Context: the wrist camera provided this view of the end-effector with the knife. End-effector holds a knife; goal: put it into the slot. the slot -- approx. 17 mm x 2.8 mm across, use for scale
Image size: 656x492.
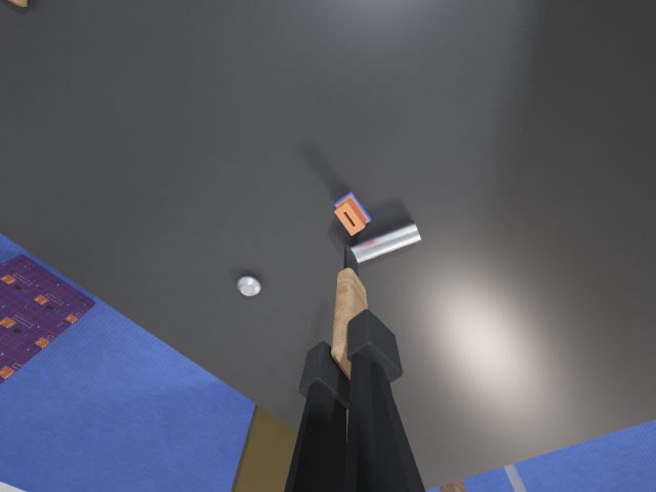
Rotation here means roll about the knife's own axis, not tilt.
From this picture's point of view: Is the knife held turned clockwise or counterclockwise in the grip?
Clockwise
